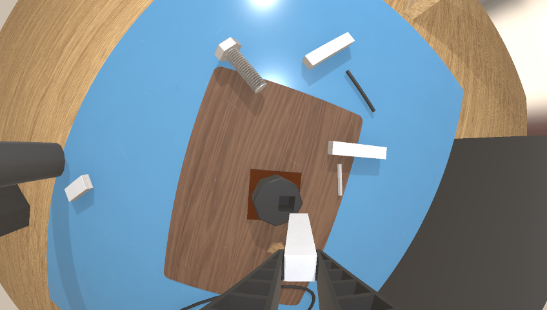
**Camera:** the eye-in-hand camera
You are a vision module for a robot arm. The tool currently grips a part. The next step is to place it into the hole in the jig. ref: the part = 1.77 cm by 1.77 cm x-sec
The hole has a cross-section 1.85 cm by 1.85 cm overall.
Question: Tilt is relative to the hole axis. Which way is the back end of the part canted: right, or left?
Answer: It's canted left.

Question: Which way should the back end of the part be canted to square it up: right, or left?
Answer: It should be canted right.

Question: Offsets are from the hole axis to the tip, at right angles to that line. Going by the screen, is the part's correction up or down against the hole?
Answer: The correction is up on the screen.

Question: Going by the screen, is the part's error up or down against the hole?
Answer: The error is down on the screen.

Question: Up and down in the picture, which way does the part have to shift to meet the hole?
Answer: Up

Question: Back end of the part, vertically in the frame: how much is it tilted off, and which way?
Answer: 3°, up

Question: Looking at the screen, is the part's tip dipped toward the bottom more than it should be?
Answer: Yes

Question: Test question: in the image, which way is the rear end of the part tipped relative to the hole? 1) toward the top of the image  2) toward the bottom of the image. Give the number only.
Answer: 1

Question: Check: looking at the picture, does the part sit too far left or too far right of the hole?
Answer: Too far right

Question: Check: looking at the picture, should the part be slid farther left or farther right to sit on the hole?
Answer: Farther left

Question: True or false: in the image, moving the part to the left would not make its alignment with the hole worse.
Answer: True
